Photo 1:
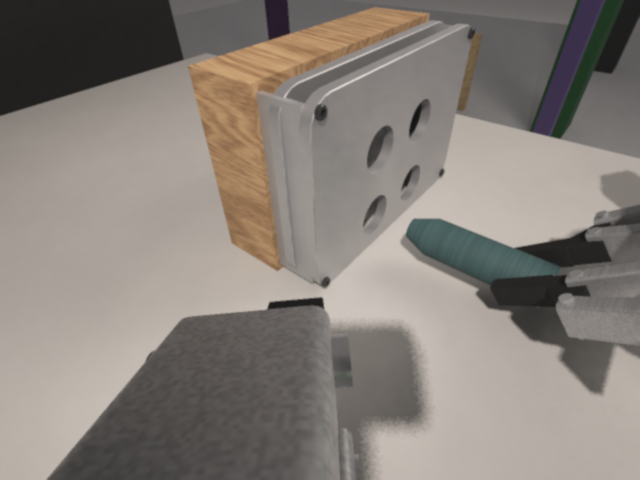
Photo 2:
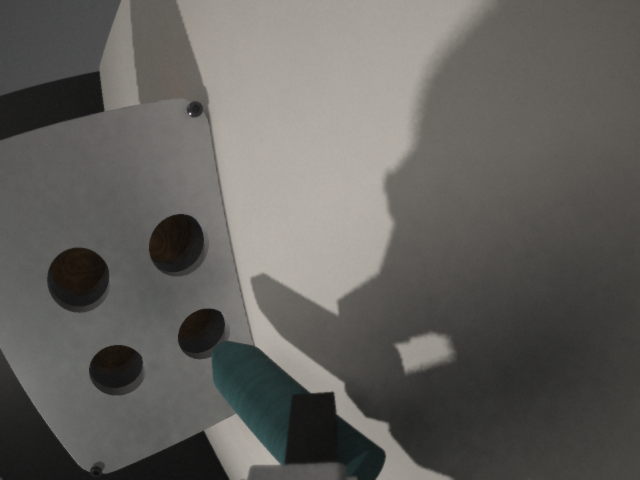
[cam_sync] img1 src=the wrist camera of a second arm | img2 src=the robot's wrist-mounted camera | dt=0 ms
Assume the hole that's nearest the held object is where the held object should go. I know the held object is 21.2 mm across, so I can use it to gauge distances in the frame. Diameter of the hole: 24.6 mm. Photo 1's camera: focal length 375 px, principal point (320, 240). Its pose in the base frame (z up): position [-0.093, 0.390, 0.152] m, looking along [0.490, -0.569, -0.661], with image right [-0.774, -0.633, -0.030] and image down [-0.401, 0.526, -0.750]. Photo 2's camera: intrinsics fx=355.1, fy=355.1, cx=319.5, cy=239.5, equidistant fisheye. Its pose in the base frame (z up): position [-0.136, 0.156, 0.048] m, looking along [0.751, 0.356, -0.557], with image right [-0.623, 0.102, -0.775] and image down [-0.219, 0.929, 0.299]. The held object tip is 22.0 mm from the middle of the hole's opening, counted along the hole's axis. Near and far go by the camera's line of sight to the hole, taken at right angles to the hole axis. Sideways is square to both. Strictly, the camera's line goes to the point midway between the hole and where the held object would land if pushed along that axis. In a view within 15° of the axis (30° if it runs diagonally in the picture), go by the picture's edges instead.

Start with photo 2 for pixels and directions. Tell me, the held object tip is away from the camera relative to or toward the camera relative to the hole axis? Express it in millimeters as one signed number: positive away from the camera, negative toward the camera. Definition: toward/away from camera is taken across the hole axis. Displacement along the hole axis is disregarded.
-2.2

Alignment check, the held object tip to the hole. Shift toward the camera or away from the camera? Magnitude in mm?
2.2 mm away

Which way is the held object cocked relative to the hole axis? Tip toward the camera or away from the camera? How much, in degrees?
0°
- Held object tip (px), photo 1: (411, 227)
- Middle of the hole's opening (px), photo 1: (375, 215)
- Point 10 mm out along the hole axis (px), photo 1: (390, 221)
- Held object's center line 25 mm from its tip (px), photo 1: (454, 246)
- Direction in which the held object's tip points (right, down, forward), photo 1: [-0.77, -0.40, 0.49]
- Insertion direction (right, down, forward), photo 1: [-0.77, -0.40, 0.49]
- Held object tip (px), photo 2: (225, 354)
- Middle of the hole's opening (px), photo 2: (204, 334)
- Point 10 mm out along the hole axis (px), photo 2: (213, 345)
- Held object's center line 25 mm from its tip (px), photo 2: (257, 389)
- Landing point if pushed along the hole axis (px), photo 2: (203, 329)
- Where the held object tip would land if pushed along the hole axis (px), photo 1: (377, 213)
